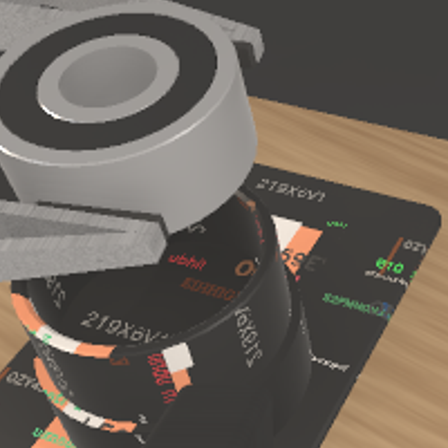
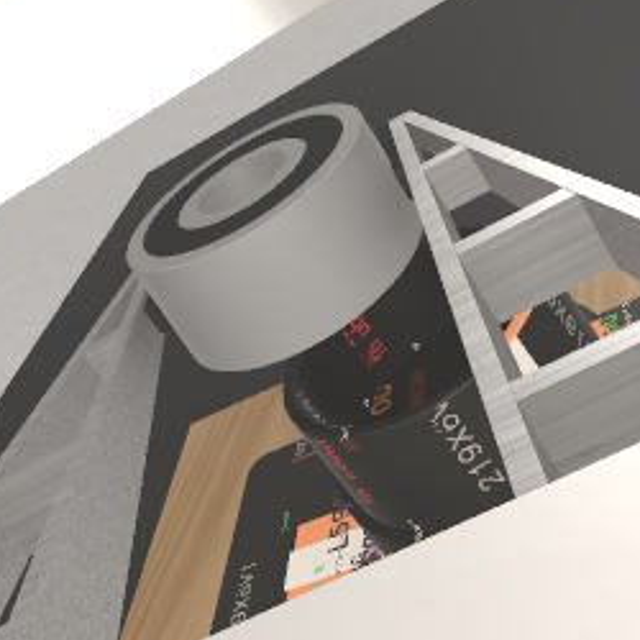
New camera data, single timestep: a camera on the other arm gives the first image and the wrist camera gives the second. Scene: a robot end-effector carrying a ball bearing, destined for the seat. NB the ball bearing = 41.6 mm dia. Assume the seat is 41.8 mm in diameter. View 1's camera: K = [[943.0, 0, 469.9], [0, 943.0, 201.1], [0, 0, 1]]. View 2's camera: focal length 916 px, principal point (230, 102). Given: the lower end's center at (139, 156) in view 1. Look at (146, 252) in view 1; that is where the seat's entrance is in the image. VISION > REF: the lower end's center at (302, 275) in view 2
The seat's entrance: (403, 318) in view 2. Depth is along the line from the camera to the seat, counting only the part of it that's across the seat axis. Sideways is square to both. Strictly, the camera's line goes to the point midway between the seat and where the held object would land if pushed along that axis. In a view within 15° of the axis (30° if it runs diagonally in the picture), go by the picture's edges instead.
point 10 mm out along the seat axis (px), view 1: (132, 212)
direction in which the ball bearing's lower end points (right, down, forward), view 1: [0.02, 0.68, 0.73]
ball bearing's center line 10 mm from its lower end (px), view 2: (269, 224)
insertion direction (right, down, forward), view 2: [0.58, 0.78, 0.21]
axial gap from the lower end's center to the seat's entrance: 15.7 mm
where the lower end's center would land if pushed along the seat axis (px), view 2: (358, 348)
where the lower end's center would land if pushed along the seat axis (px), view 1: (160, 219)

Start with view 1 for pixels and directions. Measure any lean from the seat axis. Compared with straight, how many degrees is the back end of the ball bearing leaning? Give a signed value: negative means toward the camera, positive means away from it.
-3°

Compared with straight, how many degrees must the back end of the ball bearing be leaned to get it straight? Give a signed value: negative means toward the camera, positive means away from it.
+3°

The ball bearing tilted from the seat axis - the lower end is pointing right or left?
right

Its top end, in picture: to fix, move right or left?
right

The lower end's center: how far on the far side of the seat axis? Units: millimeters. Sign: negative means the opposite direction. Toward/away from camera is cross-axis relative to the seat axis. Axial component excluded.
7.5

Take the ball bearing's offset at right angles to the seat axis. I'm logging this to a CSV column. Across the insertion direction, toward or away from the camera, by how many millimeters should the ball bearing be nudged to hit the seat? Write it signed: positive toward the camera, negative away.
7.5

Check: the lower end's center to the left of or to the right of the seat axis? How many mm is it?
4.2 mm right

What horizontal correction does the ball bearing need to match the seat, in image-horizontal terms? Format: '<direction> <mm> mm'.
left 4.2 mm
